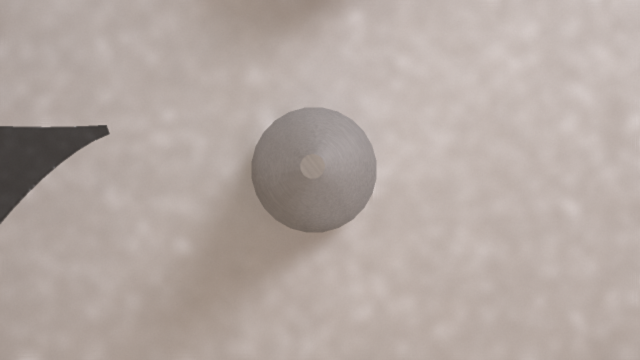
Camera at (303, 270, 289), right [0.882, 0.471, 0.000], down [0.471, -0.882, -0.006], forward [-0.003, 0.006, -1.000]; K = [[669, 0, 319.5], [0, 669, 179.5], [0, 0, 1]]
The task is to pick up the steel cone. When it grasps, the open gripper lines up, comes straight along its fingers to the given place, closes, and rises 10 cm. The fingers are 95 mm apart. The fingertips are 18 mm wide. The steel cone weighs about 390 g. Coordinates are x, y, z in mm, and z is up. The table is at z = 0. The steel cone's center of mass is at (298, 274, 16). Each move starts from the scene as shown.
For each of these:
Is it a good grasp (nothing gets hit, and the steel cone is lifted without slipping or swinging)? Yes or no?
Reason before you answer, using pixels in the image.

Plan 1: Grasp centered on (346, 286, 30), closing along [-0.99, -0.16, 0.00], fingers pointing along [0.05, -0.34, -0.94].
Open fingertips: (321, 159) and (553, 239)
Their height above the table: 30 mm
Way in: a finger hits the steel cone at (317, 155).
Answer: No

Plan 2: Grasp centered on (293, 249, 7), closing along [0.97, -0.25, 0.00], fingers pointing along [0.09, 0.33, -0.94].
Open fingertips: (191, 140) and (357, 292)
Their height above the table: 7 mm
Way in: clear.
The fingers overlap it by 8 mm from their tips.
They only catch its edge, so the first finger pushes it aside.
Answer: No
